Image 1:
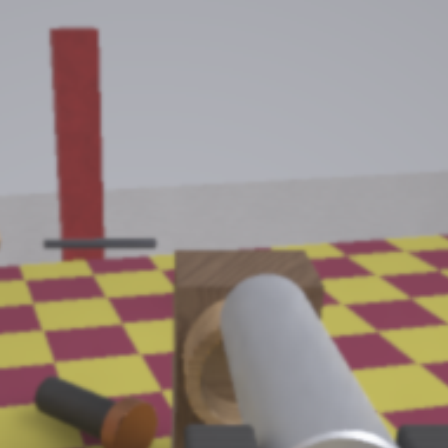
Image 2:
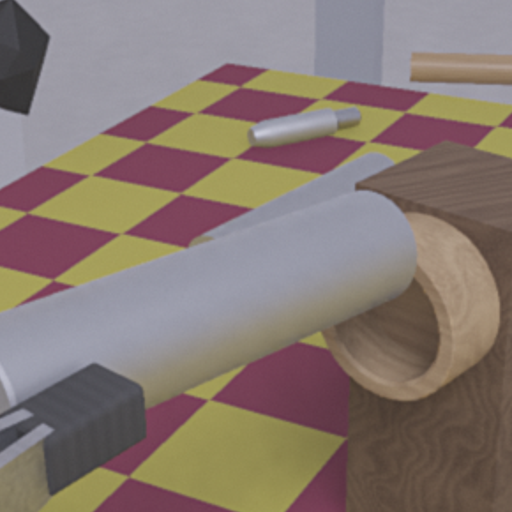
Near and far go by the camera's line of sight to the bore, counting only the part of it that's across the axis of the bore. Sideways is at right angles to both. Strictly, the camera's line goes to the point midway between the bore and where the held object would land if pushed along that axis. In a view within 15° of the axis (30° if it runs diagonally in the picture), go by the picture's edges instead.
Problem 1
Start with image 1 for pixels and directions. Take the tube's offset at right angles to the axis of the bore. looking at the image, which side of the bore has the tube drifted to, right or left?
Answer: right

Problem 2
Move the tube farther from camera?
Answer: Yes

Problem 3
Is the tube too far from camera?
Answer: No

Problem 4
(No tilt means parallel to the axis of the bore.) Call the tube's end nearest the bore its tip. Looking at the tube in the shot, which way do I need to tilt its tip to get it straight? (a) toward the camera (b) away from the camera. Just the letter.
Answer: a

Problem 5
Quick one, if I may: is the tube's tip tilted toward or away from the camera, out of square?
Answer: Away

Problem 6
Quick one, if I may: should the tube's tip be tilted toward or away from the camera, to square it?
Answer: Toward
